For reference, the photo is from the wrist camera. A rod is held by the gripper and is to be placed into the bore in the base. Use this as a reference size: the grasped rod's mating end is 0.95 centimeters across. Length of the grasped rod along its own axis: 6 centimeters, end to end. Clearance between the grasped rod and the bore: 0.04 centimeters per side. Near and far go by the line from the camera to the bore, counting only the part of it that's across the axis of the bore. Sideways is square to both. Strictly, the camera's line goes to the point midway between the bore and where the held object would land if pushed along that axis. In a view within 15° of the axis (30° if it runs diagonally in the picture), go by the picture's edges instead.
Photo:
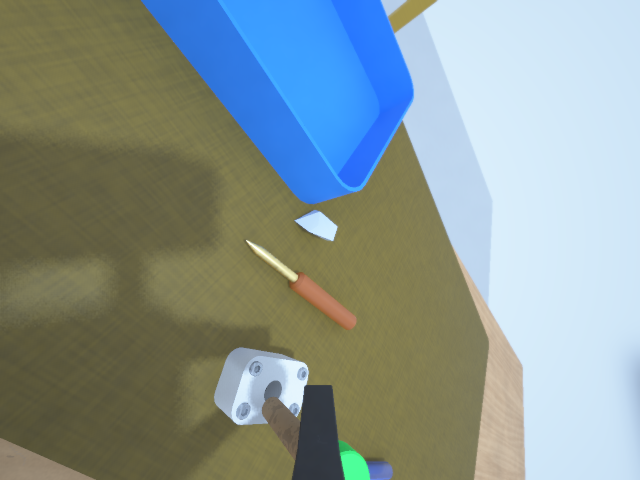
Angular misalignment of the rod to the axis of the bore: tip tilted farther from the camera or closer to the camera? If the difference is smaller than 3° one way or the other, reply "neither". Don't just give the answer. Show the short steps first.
If it were straight, the rod would be seen about 42° from end-on
It's seen about 29° from end-on
Its tail end leans 42 - 29 = 13° closer to the camera, so its tip points farther from the camera
Answer: farther
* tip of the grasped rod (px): [271, 407]
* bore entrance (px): [273, 391]
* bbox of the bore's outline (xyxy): [264, 380, 281, 403]
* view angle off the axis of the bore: 41°
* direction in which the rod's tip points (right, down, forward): [-0.50, 0.19, 0.85]
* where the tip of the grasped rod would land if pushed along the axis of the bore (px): [269, 406]
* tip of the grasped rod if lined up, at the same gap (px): [274, 392]
